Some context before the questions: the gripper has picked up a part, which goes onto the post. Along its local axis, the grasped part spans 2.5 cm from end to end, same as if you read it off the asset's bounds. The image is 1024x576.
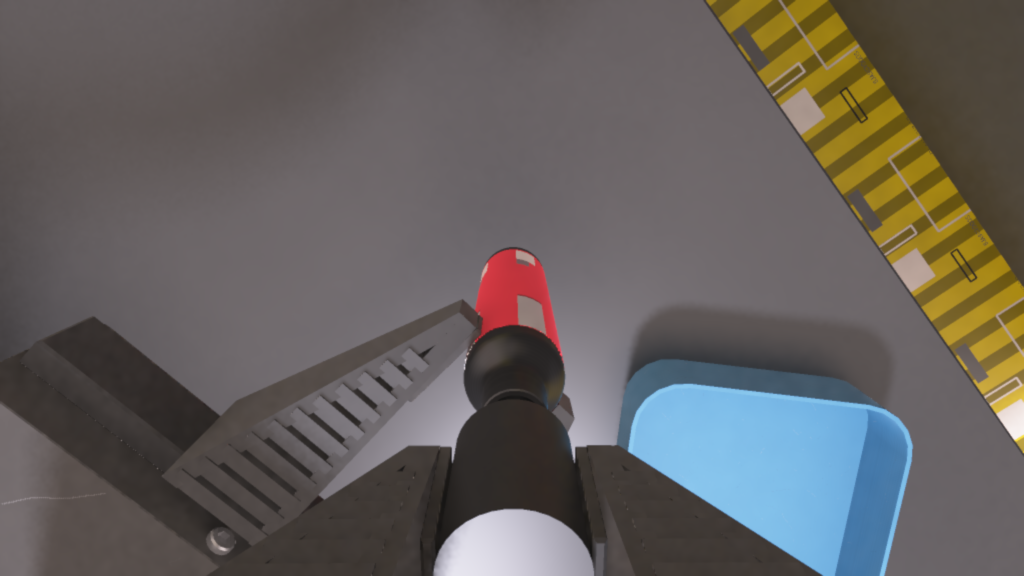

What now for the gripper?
It's lined up and straight, so push it straight on.
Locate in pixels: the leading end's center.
(513, 451)
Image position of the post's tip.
(514, 421)
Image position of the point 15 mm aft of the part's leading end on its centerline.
(513, 519)
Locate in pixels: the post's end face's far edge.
(515, 452)
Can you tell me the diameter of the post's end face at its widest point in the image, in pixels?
69
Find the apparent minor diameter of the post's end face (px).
63
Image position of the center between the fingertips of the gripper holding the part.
(513, 476)
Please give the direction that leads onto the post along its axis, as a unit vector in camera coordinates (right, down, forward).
[0.00, -0.26, 0.97]
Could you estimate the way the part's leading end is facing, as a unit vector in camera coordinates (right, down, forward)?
[0.00, -0.26, 0.97]
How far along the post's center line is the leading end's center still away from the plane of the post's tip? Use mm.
8.7 mm
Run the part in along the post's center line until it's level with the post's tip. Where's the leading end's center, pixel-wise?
(513, 421)
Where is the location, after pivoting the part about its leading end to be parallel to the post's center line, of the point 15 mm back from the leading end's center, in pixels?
(513, 519)
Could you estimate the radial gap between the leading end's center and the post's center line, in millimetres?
0.2
